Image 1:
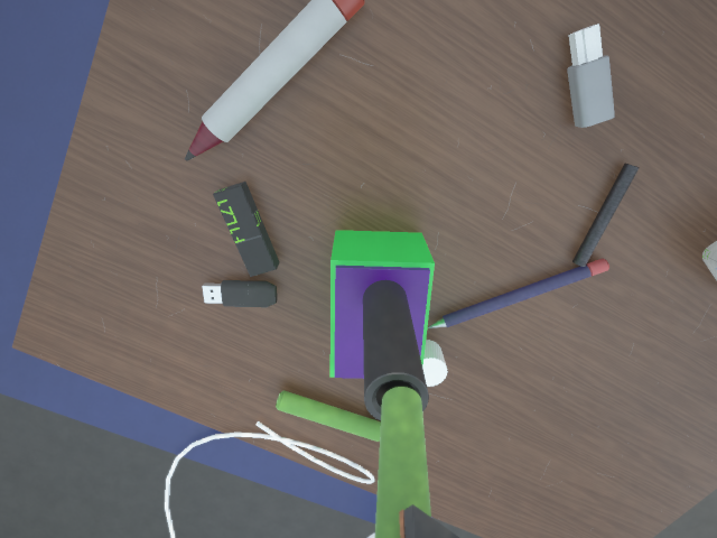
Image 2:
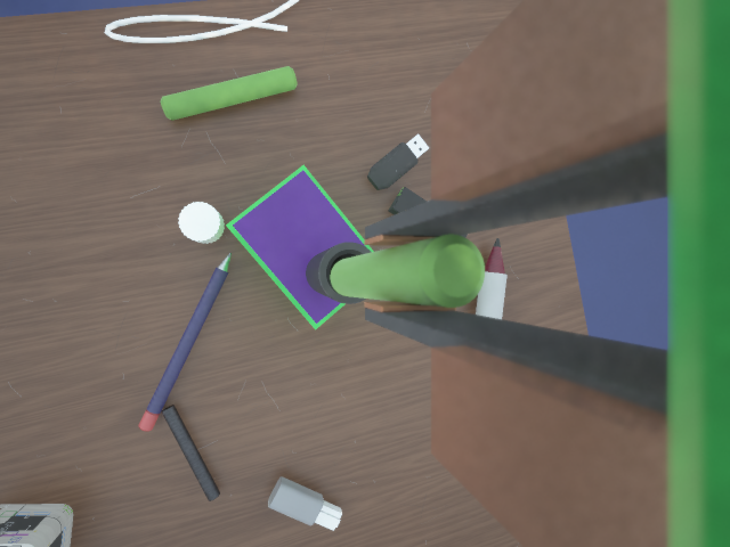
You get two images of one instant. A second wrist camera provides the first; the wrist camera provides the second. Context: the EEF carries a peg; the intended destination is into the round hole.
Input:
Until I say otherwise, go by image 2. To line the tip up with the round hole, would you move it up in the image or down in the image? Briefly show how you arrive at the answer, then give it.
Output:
Tip at (347, 277), round hole at (349, 273)
Gap along the axis ≈ 0.6 mm
Pushed straight in, it lands at (347, 277)
Its miss has a component of 4.4 px down in the image
Scale that way ≈ 2.75 px/mm
Offset = 4.4 / 2.75 = 1.6 mm
Answer: up

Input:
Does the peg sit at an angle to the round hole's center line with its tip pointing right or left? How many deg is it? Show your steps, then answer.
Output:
Tip at (347, 277)
50 mm back along its center line: (397, 274)
If it were straight, that would be at (379, 279)
The difference has a component of 17.8 px right
At about 3.9 px/mm, that's 17.8 / 3.9 = 4.6 mm
Its back end leans asin(4.6 / 50) = 5° that way, so its tip points left
Answer: left, 5°

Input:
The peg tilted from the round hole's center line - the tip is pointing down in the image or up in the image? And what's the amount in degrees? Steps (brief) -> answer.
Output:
Tip at (347, 277)
50 mm back along its center line: (397, 274)
If it were straight, that would be at (379, 279)
The difference has a component of 4.8 px up in the image
At about 4.02 px/mm, that's 4.8 / 4.02 = 1.2 mm
Its back end leans asin(1.2 / 50) = 1° that way, so its tip points down in the image
Answer: down, 1°
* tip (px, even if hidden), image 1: (401, 399)
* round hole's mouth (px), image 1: (396, 399)
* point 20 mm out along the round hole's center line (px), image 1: (401, 444)
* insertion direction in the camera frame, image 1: [0.00, -0.40, 0.92]
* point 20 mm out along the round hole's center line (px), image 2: (360, 273)
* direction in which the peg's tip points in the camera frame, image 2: [-0.29, 0.02, 0.96]
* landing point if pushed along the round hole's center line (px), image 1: (401, 398)

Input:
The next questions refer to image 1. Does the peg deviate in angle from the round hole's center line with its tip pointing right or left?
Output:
right

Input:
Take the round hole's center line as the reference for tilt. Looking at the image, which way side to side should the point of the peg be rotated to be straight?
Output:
Left

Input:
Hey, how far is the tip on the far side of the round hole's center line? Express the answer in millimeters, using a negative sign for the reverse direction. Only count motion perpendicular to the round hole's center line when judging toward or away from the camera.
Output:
-0.4
